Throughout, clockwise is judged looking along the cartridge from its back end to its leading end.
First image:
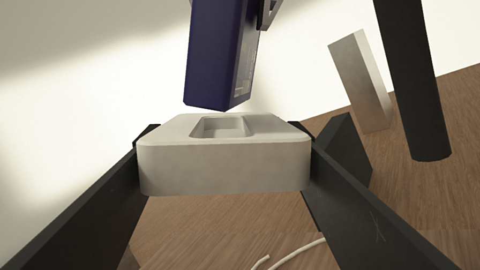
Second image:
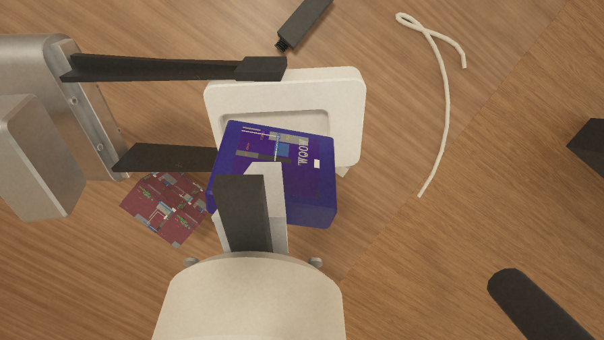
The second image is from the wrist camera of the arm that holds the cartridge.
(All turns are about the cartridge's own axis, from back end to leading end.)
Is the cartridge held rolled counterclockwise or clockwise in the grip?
Clockwise
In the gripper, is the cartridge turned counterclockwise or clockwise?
Clockwise
